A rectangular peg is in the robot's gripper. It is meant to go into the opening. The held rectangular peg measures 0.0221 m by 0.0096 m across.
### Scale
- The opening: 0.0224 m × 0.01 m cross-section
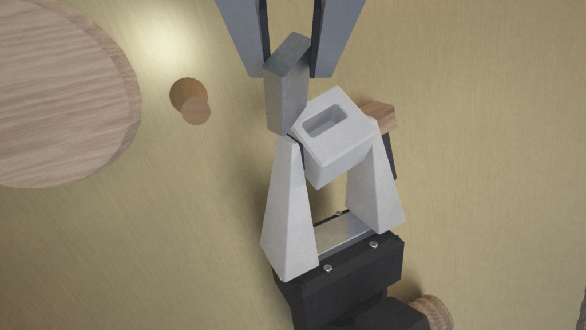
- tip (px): (287,116)

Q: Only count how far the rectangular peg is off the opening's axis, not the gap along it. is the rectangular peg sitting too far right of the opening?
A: no

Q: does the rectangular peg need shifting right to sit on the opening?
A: yes
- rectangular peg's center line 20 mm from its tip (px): (287,86)
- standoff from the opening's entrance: 8.1 mm
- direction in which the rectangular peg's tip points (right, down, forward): [-0.02, 0.47, 0.88]

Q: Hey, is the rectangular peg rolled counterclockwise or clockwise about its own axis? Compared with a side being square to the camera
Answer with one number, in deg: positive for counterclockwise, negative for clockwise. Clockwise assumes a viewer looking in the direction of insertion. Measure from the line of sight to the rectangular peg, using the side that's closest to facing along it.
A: -30.3

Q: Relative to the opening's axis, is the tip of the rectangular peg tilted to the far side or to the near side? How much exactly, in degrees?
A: 3.8° to the near side

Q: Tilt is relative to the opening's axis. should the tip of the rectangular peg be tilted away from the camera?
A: yes
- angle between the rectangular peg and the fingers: 3.9°
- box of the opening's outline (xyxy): [300, 102, 348, 138]
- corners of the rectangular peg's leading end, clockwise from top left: (290,96), (307,104), (283,137), (265,128)
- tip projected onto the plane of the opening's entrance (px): (287,125)
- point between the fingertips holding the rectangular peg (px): (290,72)

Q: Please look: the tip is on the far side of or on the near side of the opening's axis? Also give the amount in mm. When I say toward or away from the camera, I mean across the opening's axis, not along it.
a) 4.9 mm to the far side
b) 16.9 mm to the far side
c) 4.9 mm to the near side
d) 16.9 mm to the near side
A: c
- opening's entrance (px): (324,119)

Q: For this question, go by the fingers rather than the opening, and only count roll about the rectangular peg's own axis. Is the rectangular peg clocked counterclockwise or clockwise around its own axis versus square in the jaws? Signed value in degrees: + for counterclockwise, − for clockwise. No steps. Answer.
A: -30.9

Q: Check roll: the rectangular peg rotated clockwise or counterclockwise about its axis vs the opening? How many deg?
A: 25.2° counterclockwise

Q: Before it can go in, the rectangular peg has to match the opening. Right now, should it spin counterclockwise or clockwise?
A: clockwise
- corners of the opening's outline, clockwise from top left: (300,123), (336,102), (348,116), (311,138)
